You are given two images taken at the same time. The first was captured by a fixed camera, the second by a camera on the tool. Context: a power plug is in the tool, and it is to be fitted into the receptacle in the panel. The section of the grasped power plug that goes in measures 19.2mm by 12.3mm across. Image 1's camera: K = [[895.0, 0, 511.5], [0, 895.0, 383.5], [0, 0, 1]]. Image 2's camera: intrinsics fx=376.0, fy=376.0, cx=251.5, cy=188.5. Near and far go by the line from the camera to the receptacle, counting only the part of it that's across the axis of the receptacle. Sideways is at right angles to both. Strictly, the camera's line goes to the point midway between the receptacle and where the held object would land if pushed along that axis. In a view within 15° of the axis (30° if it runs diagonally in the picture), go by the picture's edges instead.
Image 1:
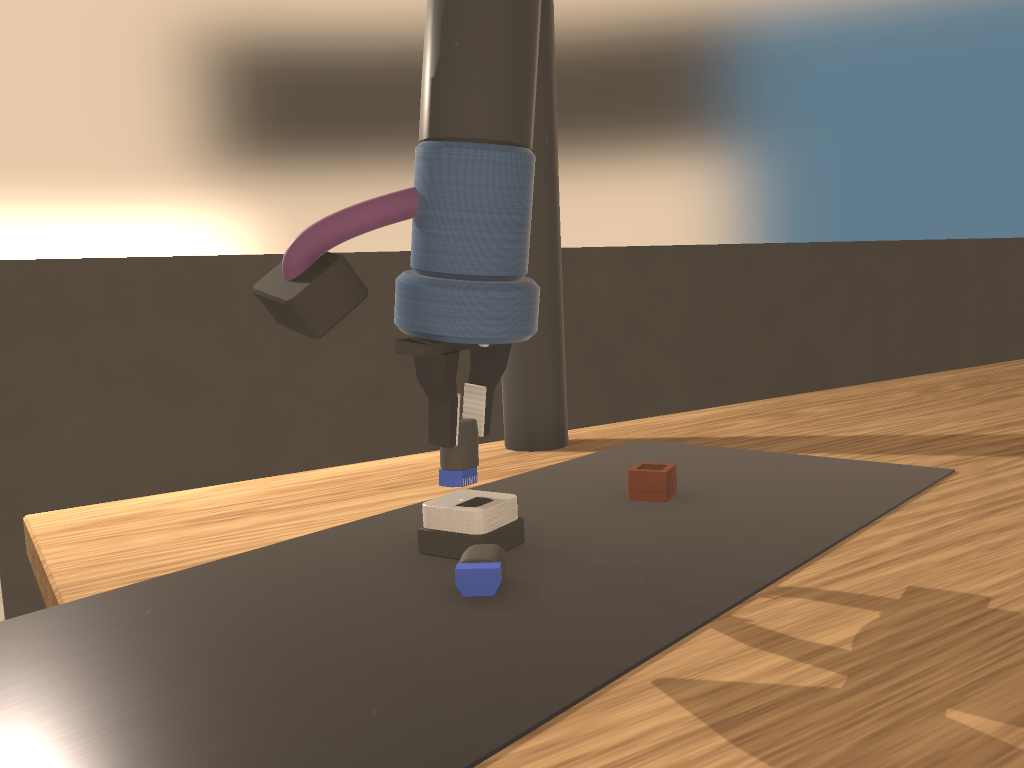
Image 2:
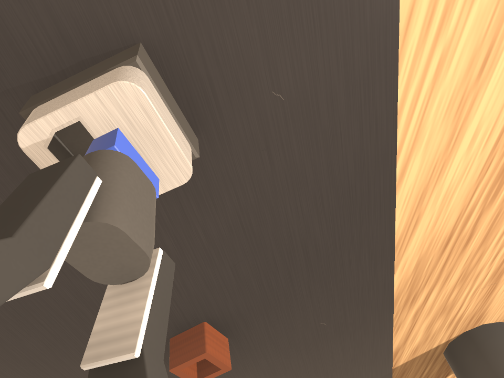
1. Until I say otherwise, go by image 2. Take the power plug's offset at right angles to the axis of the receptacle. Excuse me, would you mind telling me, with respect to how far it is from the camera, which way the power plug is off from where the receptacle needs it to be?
Too near the camera
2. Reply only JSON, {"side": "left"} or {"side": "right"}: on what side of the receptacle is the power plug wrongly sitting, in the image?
{"side": "right"}
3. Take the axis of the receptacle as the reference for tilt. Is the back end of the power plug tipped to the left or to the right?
right
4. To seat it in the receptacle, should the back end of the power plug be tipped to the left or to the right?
left
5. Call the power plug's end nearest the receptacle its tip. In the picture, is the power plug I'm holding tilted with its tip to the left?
Yes
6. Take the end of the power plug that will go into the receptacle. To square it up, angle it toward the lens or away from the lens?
Away from the lens
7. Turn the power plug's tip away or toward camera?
away
